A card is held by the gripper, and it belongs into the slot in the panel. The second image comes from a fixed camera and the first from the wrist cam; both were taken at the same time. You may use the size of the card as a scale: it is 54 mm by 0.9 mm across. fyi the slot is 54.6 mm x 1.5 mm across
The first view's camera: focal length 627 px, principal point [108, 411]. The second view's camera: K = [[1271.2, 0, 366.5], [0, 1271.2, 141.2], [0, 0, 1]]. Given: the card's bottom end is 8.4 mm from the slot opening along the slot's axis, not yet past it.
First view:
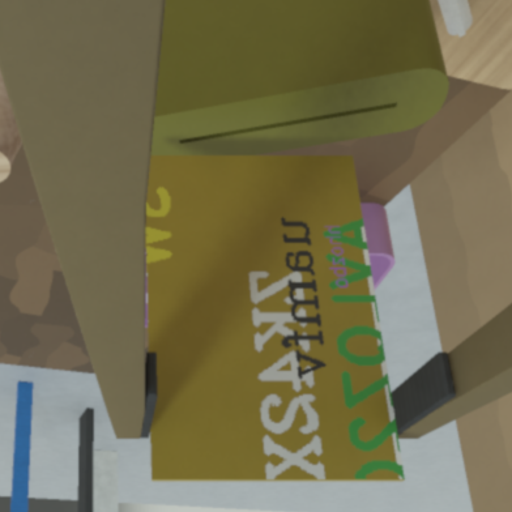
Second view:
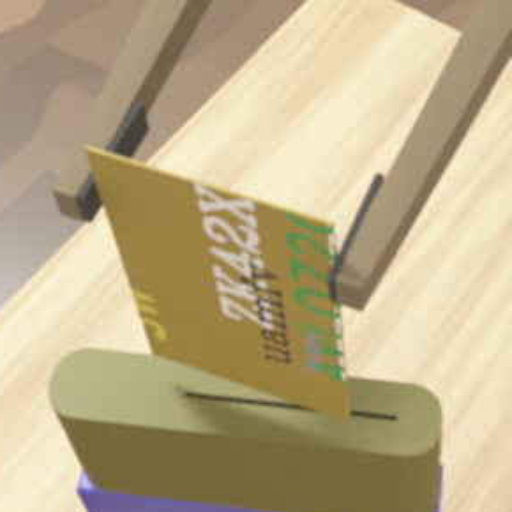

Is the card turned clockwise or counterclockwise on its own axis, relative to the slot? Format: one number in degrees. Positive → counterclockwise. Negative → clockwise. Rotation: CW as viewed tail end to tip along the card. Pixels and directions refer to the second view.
-13

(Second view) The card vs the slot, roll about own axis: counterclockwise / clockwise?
Clockwise

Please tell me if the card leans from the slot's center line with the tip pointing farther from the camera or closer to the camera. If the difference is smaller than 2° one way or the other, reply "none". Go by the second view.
none

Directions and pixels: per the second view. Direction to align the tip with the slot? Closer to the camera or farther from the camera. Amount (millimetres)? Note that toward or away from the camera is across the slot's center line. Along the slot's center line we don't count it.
Closer, 3.5 mm
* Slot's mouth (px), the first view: [284, 124]
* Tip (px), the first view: [248, 156]
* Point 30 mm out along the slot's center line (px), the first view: [295, 221]
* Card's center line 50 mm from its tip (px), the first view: [263, 329]
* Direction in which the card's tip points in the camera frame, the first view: [0.00, -0.94, 0.33]
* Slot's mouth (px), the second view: [290, 406]
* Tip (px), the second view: [249, 386]
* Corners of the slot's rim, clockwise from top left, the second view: [189, 392], [394, 415], [393, 420], [187, 397]
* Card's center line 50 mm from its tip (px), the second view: [226, 280]
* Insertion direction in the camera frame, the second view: [0.02, 0.61, 0.79]
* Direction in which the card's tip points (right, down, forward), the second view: [0.02, 0.61, 0.79]
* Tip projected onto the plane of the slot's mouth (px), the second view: [252, 401]
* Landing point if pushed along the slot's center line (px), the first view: [245, 130]
